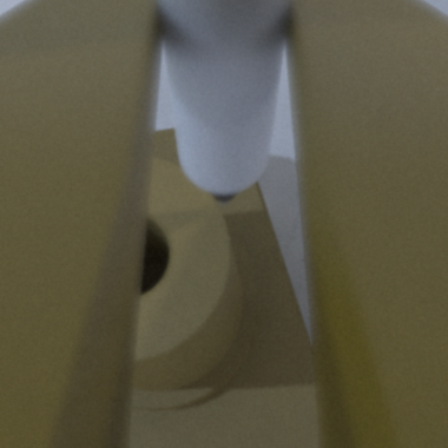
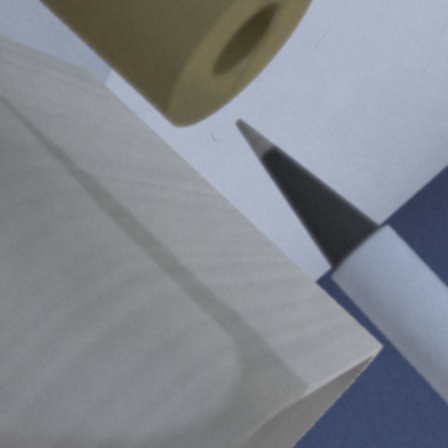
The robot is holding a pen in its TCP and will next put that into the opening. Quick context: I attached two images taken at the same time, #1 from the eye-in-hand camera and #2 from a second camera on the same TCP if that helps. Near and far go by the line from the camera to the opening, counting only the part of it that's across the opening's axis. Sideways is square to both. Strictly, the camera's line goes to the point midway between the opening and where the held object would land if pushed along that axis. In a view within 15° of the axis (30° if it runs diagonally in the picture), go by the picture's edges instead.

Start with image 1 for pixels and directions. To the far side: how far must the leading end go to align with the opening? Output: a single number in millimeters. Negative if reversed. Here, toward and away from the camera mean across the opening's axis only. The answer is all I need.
-0.3
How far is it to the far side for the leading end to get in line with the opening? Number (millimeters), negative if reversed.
-0.3
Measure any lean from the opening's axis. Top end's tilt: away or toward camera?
toward
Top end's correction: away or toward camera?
away
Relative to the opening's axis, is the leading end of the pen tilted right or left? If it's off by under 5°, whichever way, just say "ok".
ok
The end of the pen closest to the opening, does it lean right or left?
It leans left.
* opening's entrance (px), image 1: (126, 254)
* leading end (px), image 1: (224, 201)
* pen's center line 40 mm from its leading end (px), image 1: (224, 67)
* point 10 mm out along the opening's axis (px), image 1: (111, 230)
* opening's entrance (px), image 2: (246, 43)
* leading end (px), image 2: (237, 121)
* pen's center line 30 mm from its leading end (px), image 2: (429, 326)
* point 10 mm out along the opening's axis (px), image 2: (319, 109)
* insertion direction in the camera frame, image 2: [-0.71, -0.68, 0.17]
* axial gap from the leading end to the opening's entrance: 2.1 mm
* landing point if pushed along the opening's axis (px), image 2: (224, 108)
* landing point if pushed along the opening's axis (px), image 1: (225, 207)
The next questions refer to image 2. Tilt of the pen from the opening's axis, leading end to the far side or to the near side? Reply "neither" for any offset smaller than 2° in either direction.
neither
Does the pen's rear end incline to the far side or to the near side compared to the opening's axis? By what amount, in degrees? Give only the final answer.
0°
